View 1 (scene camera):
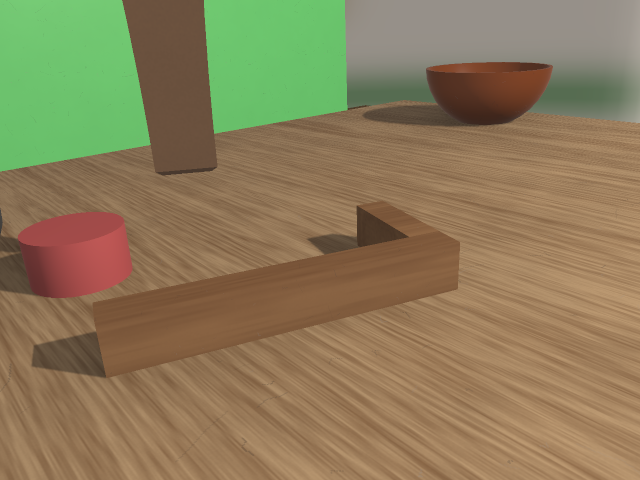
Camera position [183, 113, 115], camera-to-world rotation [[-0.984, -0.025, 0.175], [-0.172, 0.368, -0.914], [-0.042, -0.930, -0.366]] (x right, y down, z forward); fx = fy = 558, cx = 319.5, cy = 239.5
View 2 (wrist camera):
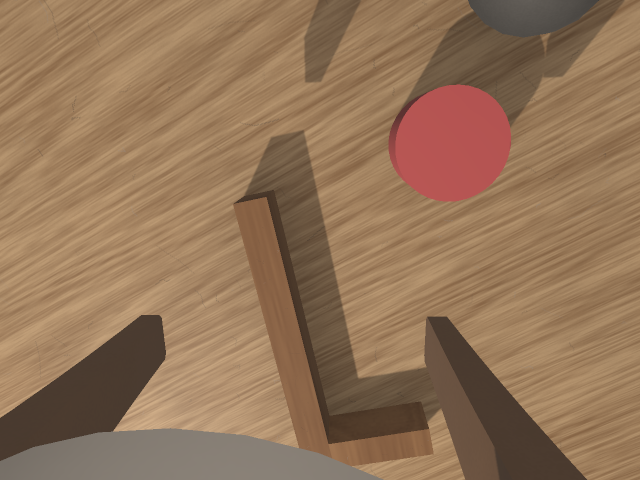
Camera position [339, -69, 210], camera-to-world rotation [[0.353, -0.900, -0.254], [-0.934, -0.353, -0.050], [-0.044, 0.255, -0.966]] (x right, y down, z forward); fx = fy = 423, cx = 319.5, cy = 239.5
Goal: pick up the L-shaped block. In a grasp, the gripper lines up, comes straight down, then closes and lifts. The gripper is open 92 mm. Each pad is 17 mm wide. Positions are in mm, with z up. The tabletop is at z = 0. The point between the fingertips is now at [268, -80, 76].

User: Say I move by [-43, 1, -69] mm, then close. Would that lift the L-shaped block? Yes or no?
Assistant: Yes
